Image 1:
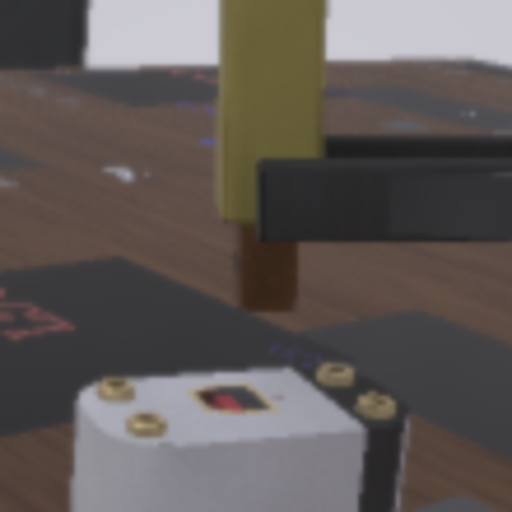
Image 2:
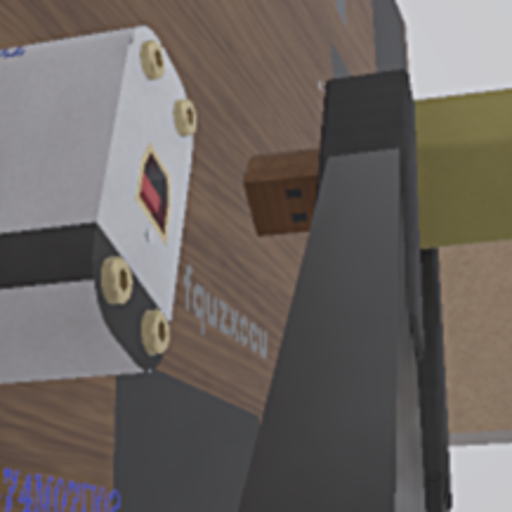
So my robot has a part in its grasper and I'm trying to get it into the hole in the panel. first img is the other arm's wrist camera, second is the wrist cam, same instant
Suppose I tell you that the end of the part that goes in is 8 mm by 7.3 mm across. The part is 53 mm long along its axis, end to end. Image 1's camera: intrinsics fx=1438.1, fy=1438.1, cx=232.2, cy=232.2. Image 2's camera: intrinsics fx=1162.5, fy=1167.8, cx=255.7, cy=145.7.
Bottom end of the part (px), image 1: [264, 304]
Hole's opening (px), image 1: [230, 399]
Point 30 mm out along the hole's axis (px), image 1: [250, 179]
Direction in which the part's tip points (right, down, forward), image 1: [-0.02, 0.98, 0.20]
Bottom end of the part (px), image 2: [252, 191]
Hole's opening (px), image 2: [155, 190]
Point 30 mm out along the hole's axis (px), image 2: [390, 160]
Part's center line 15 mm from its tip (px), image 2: [376, 178]
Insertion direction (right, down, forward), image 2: [-0.95, 0.13, 0.28]
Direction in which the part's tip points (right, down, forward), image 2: [-0.97, 0.11, 0.20]
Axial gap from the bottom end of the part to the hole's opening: 13.4 mm
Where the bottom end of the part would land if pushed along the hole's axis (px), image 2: [148, 204]
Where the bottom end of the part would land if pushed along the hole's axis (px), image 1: [255, 401]
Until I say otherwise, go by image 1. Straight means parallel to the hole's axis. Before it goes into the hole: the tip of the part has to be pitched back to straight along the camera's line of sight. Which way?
Away from the lens
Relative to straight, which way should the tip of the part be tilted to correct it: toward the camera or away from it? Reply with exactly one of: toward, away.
away
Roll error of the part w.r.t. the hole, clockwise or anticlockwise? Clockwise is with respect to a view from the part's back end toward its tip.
Clockwise
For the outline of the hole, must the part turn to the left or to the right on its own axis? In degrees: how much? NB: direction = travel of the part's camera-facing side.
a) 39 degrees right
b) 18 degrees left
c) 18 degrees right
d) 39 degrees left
c
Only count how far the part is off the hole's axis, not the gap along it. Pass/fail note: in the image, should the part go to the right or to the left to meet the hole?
To the left
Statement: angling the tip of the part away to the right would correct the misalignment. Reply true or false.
false
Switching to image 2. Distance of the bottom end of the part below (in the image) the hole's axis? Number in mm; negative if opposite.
1.6
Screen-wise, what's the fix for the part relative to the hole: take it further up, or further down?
Take it further up on the screen.
